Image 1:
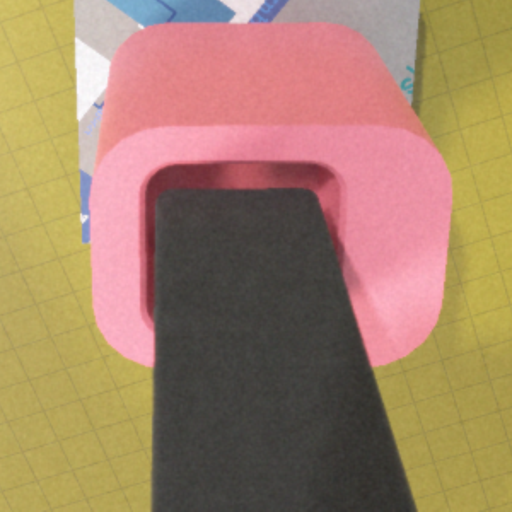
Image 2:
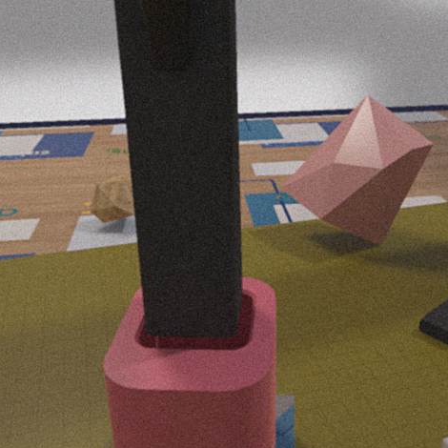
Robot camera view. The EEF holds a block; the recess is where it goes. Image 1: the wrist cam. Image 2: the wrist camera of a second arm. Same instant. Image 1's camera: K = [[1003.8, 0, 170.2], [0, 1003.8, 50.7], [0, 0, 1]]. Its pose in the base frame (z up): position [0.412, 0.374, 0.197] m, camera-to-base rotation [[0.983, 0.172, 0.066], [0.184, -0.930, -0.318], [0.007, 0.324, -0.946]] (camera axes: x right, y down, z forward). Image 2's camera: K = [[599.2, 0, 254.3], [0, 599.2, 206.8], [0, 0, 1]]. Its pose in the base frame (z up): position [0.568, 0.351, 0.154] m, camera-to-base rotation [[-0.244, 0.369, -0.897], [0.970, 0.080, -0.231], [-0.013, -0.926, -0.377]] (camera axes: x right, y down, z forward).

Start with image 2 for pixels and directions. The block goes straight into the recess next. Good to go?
Yes. It's lined up and straight, so push it straight in.
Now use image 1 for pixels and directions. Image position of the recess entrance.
(241, 253)
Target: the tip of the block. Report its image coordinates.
(235, 258)
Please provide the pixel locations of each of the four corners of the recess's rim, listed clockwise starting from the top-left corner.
(144, 166), (343, 165), (333, 335), (146, 336)
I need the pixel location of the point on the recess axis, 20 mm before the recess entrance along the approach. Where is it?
(253, 333)
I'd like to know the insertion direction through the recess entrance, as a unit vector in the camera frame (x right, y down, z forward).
[-0.01, -0.32, 0.95]
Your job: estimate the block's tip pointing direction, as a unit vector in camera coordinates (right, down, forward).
[-0.01, -0.32, 0.95]
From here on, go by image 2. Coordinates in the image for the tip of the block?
(196, 313)
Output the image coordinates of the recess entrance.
(198, 316)
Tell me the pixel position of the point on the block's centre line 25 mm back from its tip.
(192, 230)
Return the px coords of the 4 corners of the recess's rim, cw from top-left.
(157, 288), (254, 290), (247, 348), (133, 345)
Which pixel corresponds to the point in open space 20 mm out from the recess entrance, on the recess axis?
(194, 249)
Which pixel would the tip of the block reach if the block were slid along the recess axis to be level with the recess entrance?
(196, 314)
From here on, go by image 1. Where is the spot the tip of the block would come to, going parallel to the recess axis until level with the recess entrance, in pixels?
(235, 257)
